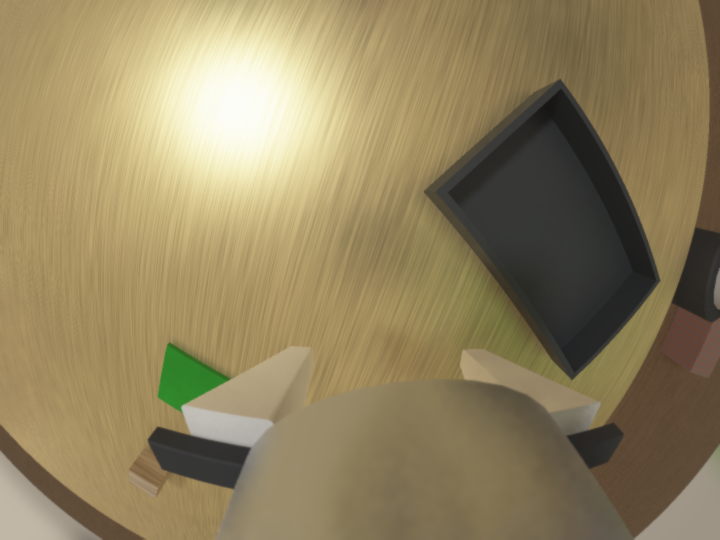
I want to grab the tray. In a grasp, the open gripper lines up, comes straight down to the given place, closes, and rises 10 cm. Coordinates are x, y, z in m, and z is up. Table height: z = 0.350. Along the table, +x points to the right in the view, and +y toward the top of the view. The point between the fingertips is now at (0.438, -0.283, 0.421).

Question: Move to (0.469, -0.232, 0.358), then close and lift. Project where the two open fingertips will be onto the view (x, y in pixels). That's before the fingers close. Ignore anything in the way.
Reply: (392, 197) and (489, 203)

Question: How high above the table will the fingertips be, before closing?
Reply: 0.008 m

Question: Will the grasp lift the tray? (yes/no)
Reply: yes

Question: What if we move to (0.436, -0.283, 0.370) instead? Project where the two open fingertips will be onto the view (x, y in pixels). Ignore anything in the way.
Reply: (326, 303) and (429, 306)

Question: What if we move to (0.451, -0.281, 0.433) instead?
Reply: (349, 369) and (509, 366)
